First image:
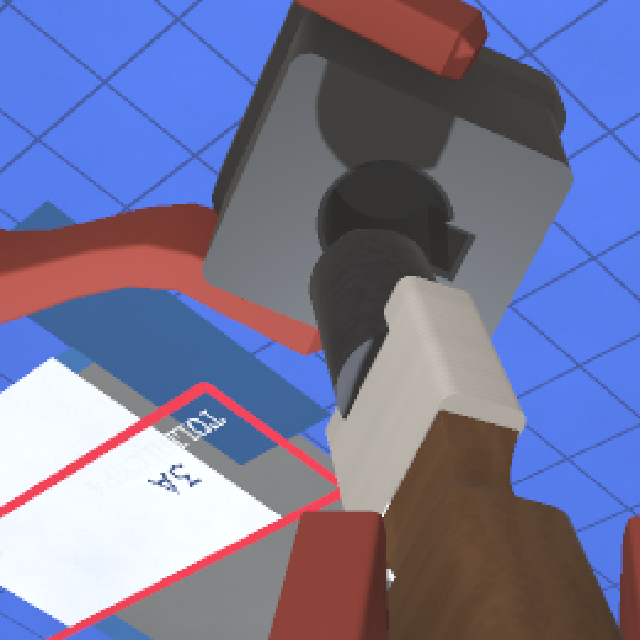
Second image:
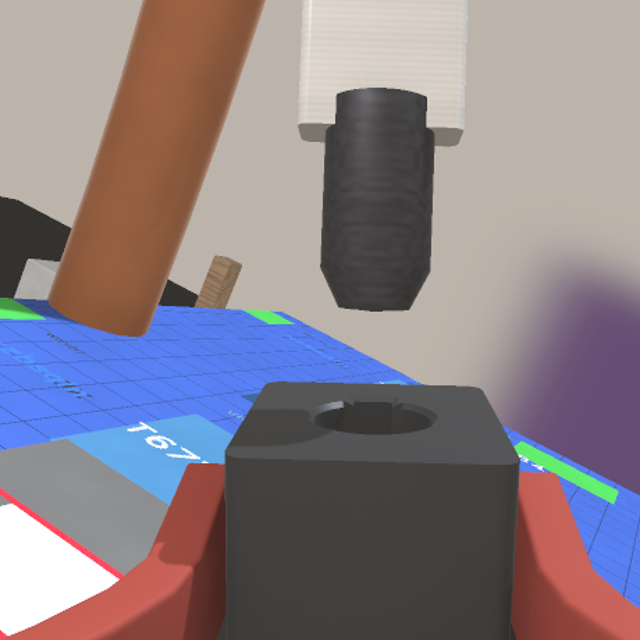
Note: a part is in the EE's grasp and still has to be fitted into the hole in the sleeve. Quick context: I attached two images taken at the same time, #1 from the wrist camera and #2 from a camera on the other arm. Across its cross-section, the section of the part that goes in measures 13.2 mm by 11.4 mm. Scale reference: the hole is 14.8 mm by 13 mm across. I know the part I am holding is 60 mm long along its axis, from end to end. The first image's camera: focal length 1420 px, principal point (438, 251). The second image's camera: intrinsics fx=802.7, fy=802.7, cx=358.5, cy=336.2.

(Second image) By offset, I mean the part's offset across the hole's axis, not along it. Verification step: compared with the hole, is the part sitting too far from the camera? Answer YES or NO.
NO
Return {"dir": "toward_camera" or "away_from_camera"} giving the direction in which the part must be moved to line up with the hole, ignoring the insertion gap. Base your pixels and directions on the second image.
{"dir": "away_from_camera"}
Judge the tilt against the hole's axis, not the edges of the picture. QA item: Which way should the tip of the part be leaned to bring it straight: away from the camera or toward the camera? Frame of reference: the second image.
The tip should be leaned 12° away from the camera.
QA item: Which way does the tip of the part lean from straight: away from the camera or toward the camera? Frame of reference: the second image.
The tip leans 12° toward the camera.
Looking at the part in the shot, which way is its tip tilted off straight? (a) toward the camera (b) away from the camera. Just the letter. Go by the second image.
a
